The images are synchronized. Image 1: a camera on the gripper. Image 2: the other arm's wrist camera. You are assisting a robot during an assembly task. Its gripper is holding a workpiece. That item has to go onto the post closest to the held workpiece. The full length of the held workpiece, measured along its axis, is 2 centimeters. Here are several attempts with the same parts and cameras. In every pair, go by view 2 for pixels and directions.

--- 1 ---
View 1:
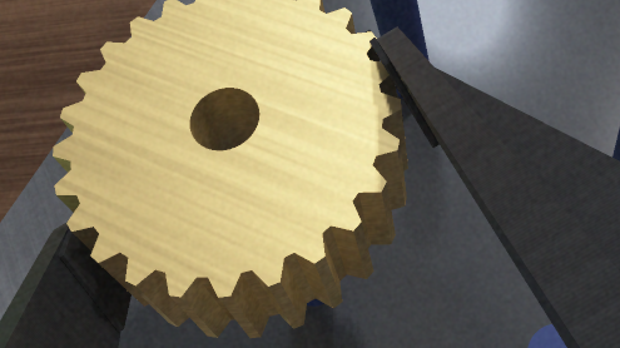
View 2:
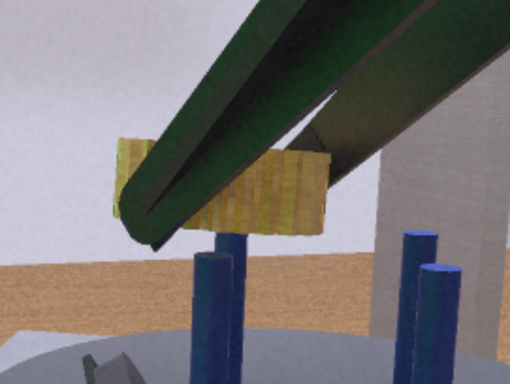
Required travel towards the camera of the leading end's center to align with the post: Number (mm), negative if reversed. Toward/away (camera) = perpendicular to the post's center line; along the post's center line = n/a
4
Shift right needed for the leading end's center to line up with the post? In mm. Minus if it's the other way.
-1
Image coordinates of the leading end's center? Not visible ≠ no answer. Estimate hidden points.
[217, 224]
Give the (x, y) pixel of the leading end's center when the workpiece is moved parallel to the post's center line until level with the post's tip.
[216, 252]

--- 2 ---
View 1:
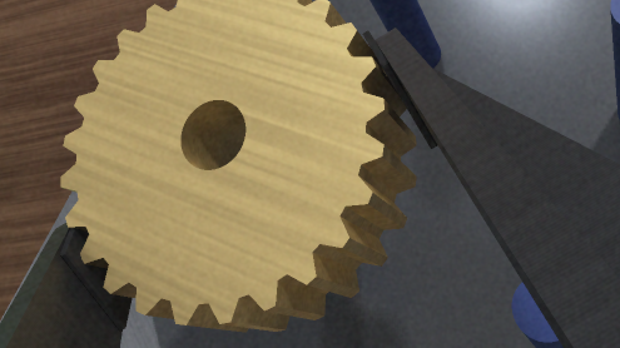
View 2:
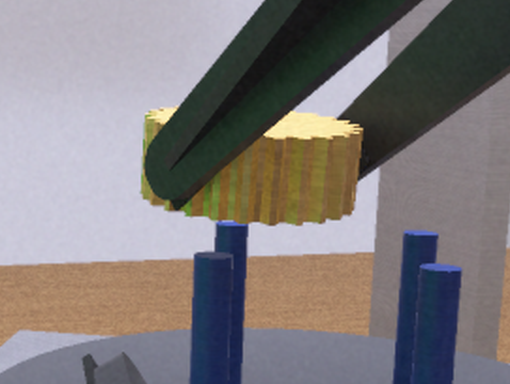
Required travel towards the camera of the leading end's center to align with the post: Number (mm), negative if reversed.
2
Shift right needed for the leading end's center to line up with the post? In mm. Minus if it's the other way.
-8
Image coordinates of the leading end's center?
[246, 200]
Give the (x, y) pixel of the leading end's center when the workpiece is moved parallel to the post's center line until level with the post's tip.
[244, 254]

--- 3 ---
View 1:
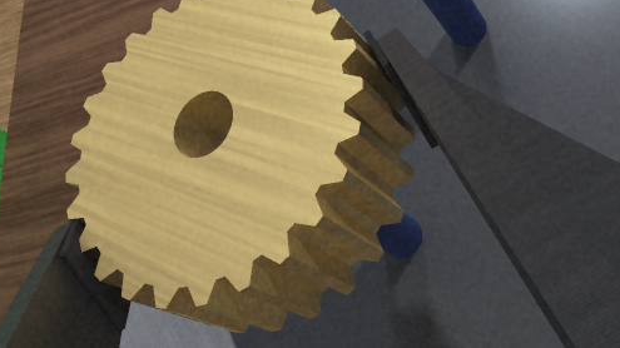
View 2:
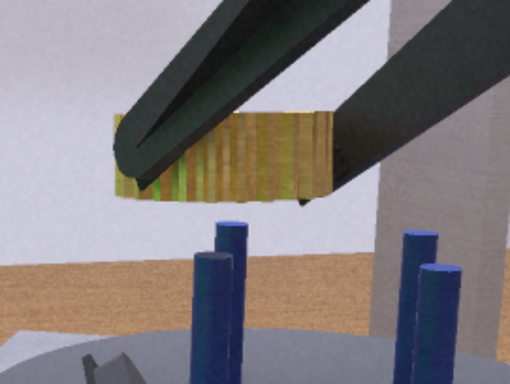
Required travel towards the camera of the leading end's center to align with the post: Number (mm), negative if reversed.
-2
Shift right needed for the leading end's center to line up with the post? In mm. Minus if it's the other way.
-2
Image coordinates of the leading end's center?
[222, 193]
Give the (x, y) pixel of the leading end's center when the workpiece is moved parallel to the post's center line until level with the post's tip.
[219, 256]

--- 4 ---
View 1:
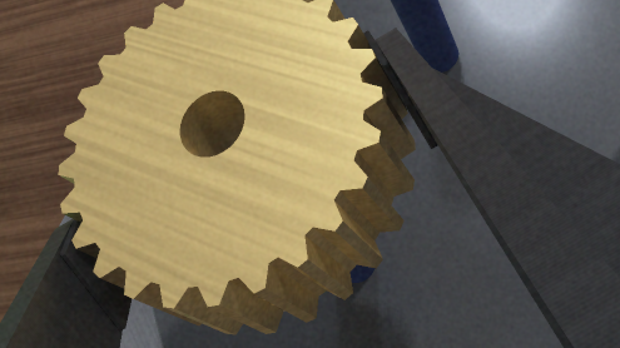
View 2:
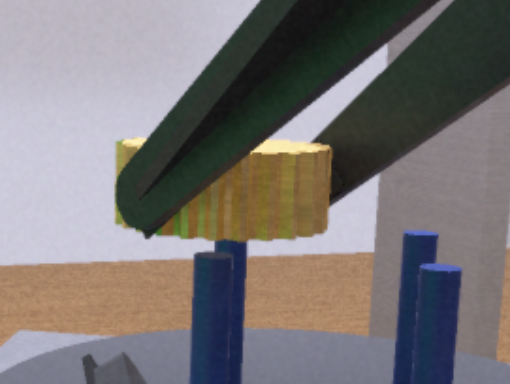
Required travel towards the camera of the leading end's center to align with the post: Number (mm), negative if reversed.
1
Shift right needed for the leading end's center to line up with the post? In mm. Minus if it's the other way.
-1
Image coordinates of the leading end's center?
[220, 223]
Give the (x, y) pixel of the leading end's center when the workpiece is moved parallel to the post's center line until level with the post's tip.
[218, 254]
